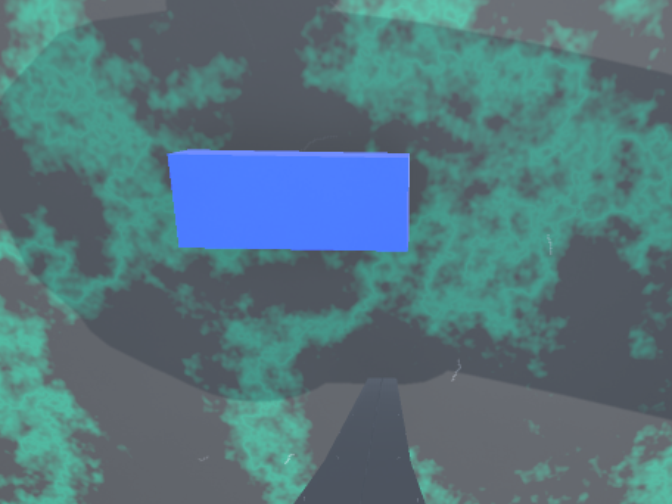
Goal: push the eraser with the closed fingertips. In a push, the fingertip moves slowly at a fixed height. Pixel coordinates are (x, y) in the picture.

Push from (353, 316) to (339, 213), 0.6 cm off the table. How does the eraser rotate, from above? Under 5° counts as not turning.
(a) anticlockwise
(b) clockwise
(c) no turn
a
